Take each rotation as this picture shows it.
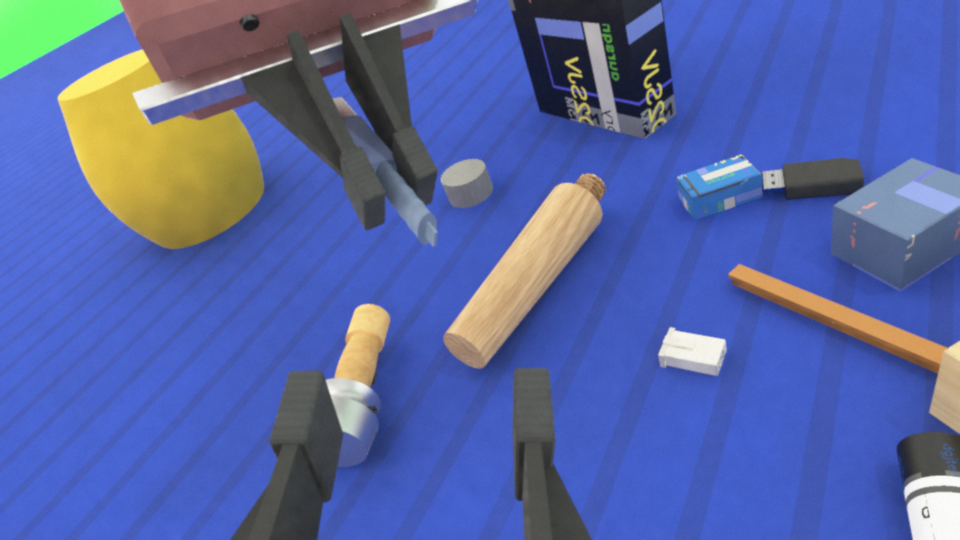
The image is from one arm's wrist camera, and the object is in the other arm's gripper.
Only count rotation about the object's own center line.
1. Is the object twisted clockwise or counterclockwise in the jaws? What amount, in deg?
clockwise, 14 degrees
